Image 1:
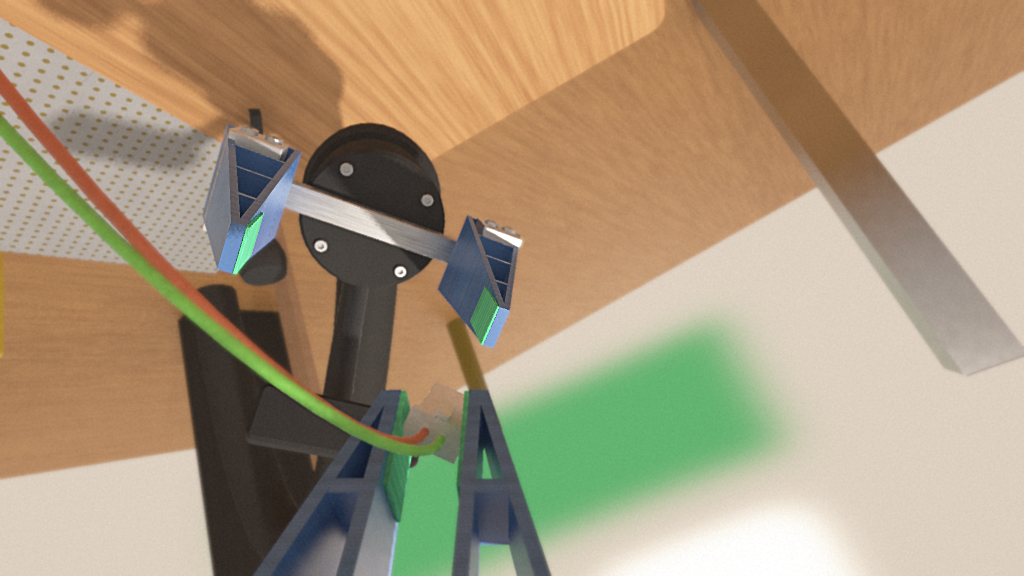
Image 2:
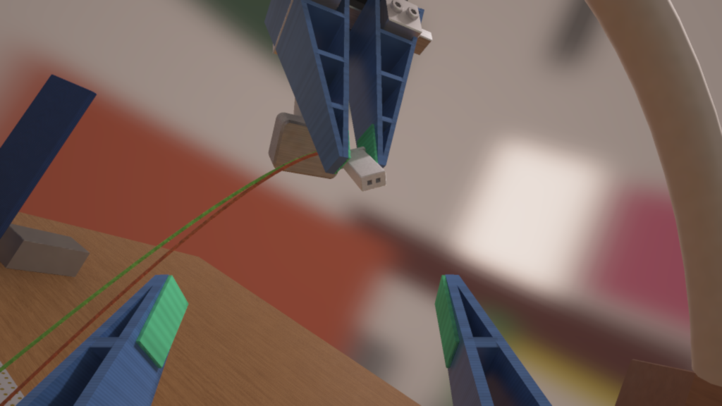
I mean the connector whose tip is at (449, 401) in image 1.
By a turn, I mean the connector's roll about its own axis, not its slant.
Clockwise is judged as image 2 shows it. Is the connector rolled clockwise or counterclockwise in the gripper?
Counterclockwise
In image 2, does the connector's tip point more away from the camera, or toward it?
Toward
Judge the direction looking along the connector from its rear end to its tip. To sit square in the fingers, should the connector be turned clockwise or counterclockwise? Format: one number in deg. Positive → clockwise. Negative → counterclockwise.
-25
